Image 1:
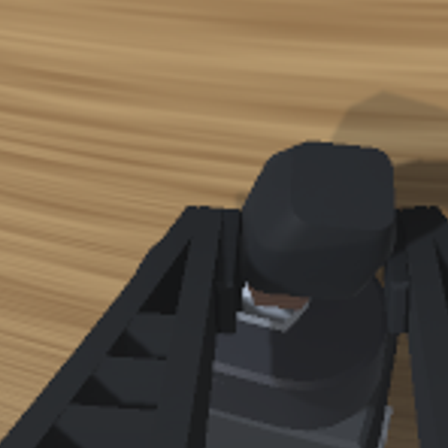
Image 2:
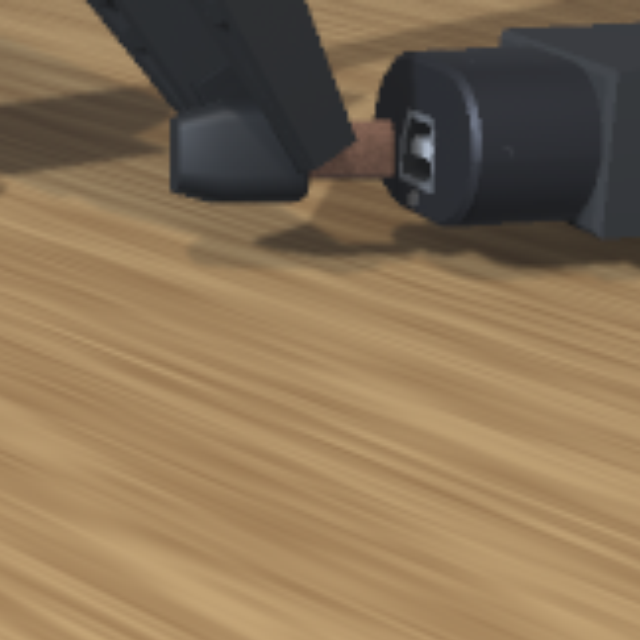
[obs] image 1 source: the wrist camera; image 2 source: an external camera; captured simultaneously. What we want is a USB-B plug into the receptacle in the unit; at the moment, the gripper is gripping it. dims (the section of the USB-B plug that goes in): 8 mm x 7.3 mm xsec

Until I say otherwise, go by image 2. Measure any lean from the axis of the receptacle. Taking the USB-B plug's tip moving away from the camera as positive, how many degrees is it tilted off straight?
-14°
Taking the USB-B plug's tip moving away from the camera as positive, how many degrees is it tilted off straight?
-14°
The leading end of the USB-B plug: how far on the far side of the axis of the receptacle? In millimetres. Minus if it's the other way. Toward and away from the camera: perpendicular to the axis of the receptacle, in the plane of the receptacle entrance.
1
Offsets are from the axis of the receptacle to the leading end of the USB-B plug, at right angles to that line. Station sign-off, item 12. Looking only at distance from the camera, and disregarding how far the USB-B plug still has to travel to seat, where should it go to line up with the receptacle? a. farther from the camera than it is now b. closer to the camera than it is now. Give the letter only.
b
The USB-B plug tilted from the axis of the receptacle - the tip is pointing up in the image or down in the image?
Down
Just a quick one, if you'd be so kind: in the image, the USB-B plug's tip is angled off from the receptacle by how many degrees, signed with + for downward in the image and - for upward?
+2°
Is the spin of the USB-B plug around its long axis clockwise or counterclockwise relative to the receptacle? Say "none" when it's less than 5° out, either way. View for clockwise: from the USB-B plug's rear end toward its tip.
Counterclockwise
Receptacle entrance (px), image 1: (268,291)
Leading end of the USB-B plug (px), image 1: (277,282)
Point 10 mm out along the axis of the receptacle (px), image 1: (266,259)
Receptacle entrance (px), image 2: (418,149)
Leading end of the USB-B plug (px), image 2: (389,149)
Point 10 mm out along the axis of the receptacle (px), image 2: (351,153)
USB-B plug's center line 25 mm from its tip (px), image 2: (207,153)
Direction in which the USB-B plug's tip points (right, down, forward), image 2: [1.00, -0.03, 0.04]
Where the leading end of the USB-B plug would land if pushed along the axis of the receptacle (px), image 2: (414,148)
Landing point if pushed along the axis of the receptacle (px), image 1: (278,293)
